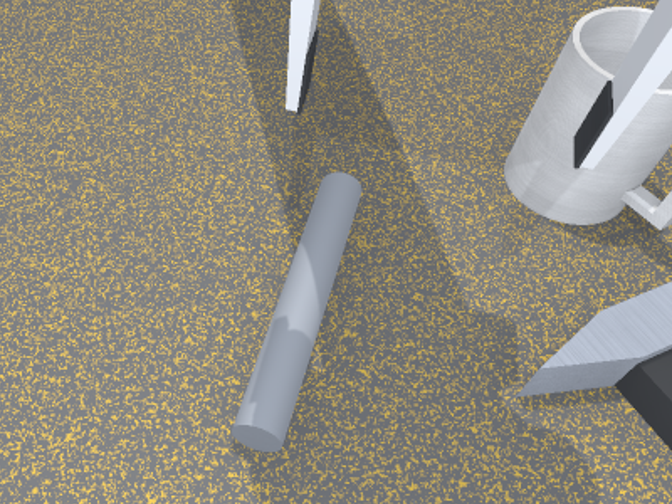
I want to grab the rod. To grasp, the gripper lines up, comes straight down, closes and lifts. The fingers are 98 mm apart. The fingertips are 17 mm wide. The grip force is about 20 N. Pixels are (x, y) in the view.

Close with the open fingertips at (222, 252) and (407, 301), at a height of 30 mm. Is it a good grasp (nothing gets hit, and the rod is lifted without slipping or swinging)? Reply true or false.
false
